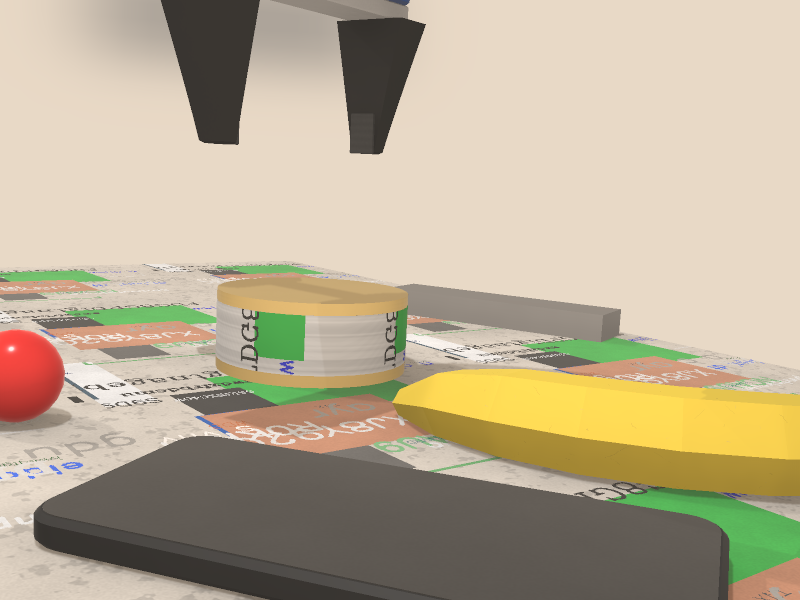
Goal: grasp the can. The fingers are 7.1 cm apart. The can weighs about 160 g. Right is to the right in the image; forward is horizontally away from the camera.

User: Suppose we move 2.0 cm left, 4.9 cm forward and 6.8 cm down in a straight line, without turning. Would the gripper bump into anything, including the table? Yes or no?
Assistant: Yes
